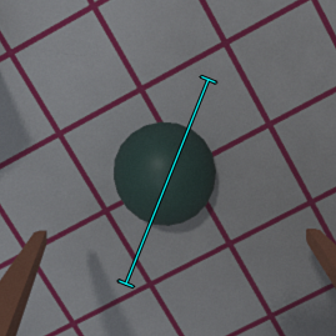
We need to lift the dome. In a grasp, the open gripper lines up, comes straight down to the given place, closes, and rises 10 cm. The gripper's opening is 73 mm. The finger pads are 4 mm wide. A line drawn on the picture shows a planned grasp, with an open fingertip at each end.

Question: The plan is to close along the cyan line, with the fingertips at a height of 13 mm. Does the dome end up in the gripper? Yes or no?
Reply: No
